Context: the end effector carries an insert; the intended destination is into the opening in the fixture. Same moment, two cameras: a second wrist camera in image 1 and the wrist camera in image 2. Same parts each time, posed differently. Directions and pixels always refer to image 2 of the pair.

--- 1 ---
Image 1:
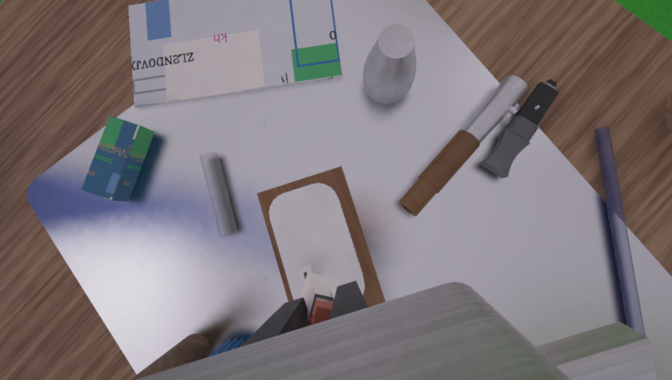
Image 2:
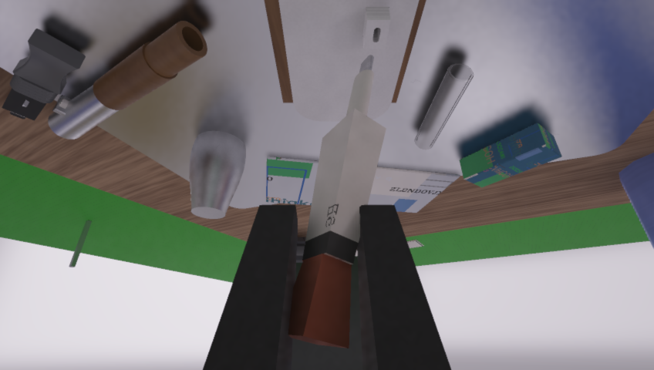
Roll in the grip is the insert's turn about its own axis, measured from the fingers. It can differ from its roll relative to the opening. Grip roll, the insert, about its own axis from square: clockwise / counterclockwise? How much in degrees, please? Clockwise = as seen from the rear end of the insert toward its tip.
32 degrees clockwise
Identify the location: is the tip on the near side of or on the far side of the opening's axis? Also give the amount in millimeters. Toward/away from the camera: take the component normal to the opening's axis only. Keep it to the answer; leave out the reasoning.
0.7 mm to the near side
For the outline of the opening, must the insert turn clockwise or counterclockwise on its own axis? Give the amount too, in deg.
32 degrees counterclockwise
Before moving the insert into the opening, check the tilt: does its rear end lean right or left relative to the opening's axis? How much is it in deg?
10 degrees left
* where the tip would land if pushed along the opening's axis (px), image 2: (365, 35)
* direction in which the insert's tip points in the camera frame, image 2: [0.20, -0.84, 0.51]

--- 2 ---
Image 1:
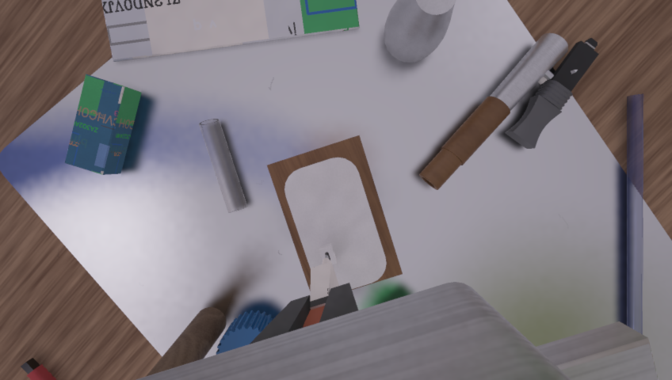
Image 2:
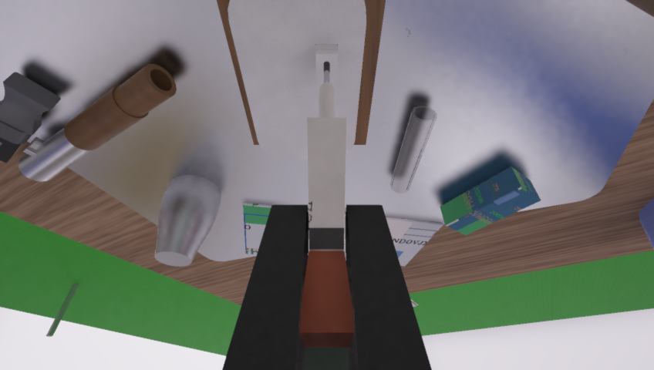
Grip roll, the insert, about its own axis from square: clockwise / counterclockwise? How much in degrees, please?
0 degrees
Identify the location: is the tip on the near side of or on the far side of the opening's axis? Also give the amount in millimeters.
0.0 mm
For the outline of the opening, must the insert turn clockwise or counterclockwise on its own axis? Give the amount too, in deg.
0 degrees
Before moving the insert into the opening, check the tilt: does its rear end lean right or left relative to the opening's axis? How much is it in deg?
0 degrees
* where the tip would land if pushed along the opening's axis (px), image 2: (326, 68)
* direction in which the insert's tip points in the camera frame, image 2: [0.00, -0.78, 0.62]

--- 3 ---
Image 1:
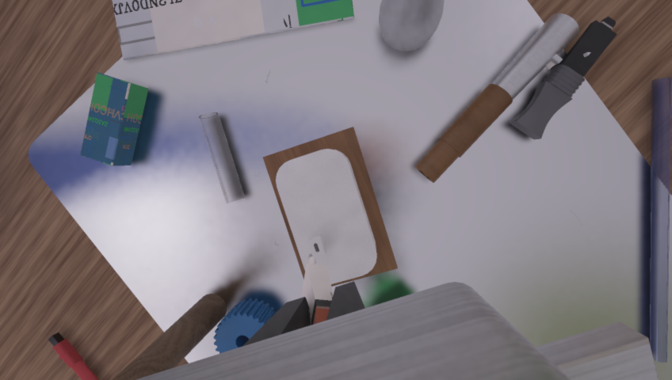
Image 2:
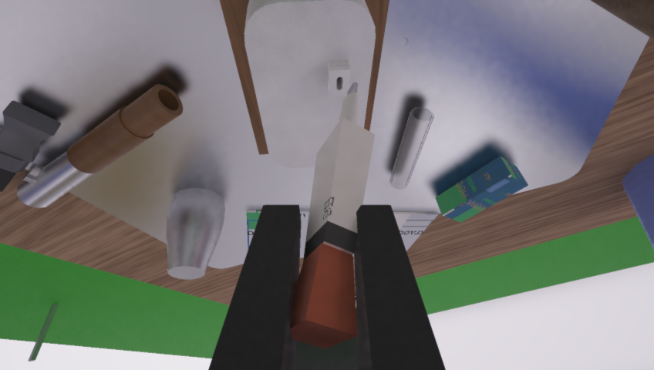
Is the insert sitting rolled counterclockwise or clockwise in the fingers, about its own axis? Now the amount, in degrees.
28 degrees clockwise
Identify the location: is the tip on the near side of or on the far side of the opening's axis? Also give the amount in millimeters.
1.8 mm to the near side
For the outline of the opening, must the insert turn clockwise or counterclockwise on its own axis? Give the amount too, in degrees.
27 degrees counterclockwise
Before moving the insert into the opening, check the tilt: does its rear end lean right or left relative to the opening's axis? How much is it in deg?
12 degrees left
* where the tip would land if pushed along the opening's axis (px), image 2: (349, 75)
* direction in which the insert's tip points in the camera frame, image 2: [0.13, -0.73, 0.67]

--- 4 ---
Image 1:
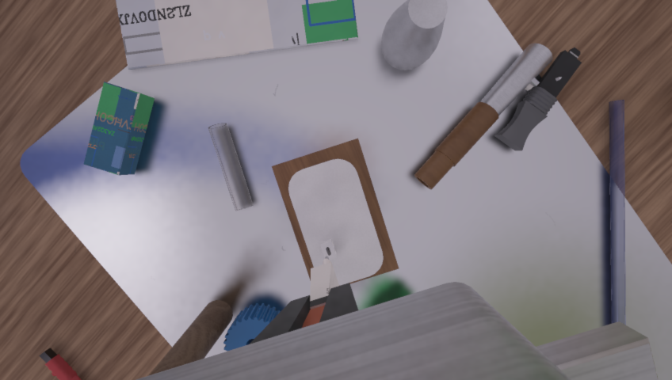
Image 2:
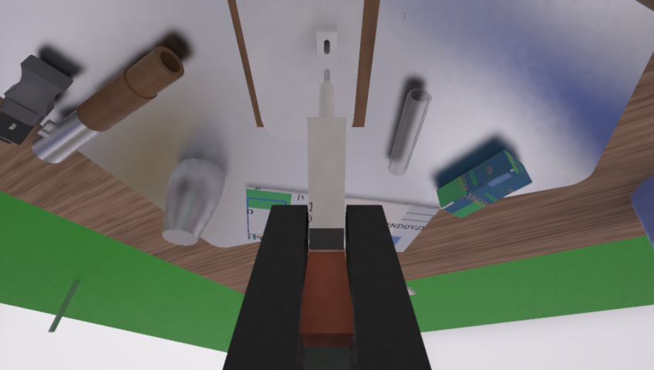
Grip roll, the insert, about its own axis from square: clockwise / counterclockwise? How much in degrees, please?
0 degrees
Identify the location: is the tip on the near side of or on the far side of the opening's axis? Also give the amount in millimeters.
0.1 mm to the far side
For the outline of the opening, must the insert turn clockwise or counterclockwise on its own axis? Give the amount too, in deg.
0 degrees
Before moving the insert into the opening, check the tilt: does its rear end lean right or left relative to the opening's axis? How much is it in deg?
0 degrees
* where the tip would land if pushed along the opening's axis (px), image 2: (326, 47)
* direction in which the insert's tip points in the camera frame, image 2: [0.00, -0.79, 0.61]
